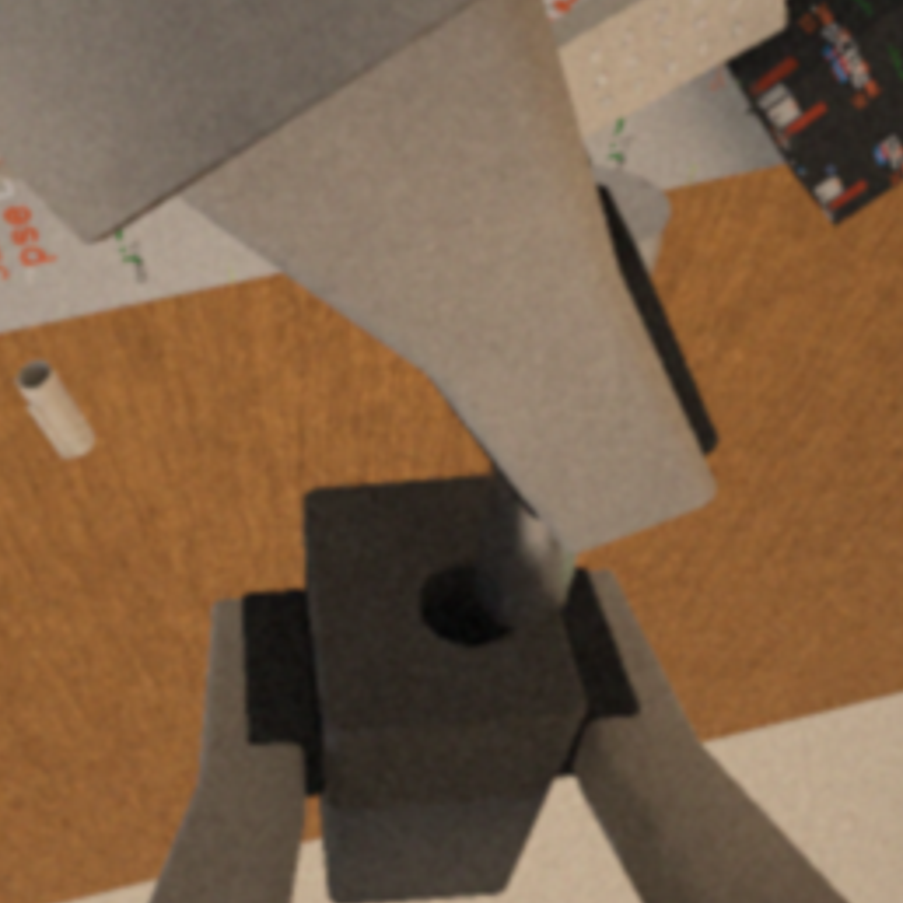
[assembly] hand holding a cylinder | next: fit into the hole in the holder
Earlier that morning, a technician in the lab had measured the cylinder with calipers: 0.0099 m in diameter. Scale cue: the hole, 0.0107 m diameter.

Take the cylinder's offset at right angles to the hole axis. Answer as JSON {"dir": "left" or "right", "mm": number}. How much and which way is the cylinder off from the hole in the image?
{"dir": "right", "mm": 5.1}
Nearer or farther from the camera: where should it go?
nearer
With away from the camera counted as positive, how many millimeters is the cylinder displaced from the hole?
3.0 mm
